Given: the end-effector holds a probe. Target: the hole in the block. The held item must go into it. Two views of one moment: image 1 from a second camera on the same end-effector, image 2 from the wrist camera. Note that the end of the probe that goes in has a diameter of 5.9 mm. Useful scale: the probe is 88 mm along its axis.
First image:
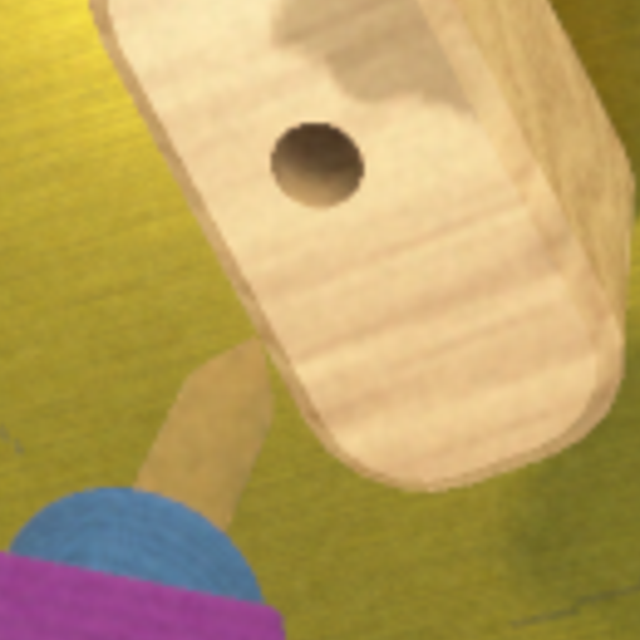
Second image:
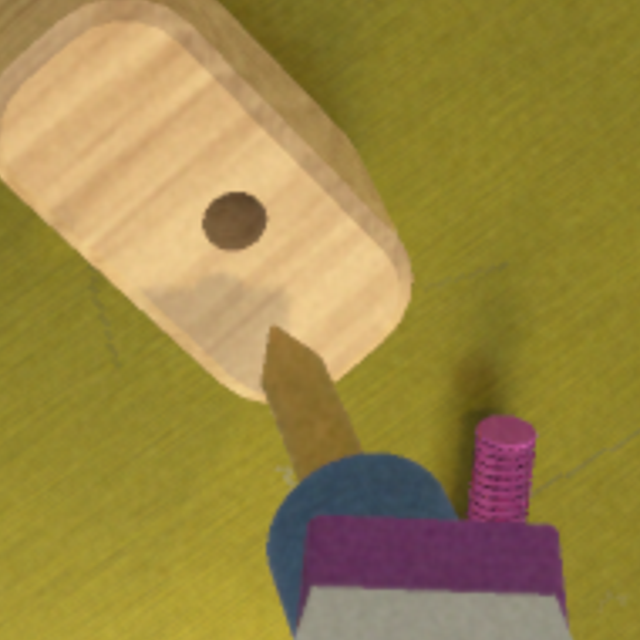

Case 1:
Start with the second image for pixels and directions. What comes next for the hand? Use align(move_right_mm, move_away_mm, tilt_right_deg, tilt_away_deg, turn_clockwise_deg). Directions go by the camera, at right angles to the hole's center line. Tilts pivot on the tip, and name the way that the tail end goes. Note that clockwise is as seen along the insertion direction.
align(-0.5, 0.9, -3, -2, 0)

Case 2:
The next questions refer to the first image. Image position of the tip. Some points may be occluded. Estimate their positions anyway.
[255, 343]

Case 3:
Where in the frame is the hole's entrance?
[317, 165]

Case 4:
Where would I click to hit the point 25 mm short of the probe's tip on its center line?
[167, 534]

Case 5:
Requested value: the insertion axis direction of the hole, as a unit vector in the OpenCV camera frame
[0.20, -0.29, 0.93]

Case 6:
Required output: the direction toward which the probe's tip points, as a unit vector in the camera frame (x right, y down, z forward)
[0.25, -0.26, 0.93]

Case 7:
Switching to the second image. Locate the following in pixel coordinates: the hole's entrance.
[234, 221]

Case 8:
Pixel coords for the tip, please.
[274, 329]

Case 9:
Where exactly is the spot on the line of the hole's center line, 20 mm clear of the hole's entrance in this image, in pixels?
[261, 307]

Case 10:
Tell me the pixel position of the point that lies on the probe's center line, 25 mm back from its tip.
[335, 476]

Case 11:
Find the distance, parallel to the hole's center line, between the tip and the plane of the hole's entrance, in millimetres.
26.3 mm

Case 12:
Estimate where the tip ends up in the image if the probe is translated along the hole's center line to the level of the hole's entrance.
[237, 212]

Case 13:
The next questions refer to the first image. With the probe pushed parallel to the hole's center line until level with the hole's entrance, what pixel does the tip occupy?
[310, 176]

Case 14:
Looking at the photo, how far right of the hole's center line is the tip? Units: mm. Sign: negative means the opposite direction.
-0.2
